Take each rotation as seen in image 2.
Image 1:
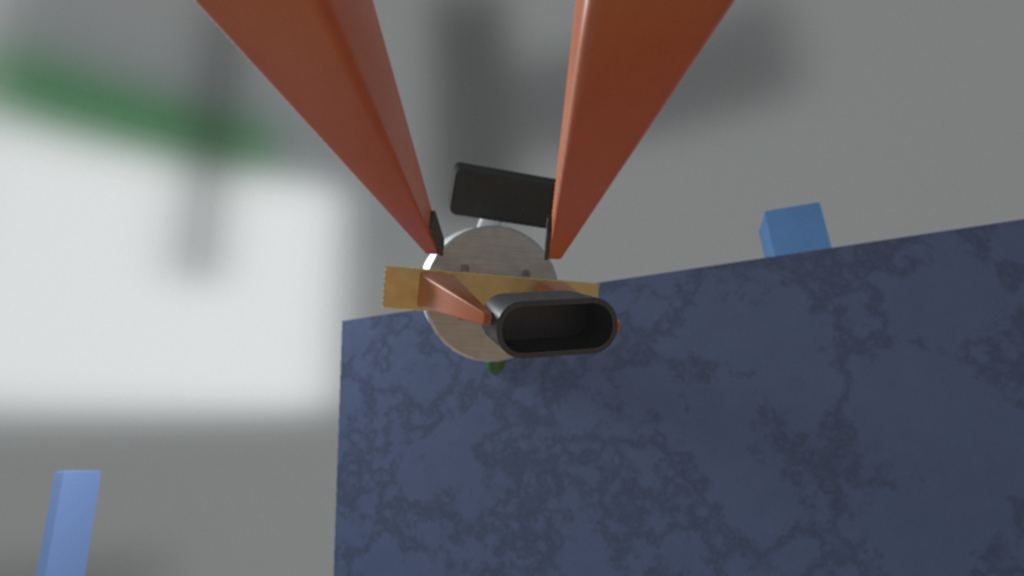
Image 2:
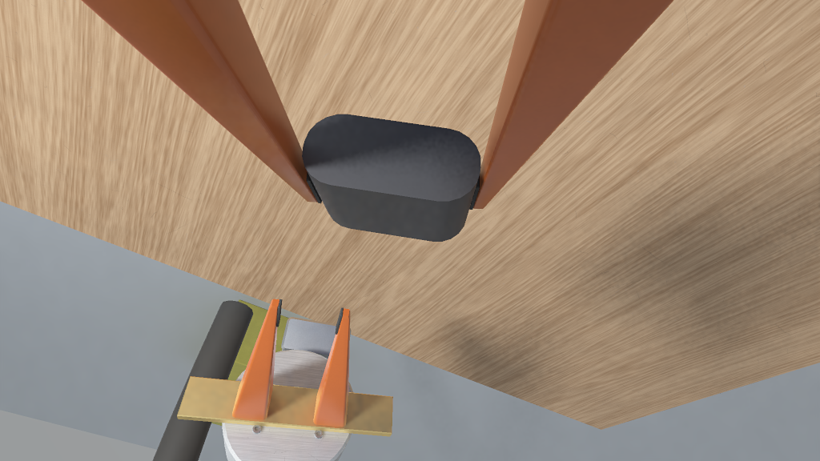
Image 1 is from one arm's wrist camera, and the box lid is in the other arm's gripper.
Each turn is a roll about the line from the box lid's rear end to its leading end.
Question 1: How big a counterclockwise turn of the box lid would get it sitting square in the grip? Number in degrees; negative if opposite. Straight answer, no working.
7

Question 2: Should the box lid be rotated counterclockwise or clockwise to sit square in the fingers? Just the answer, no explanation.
counterclockwise
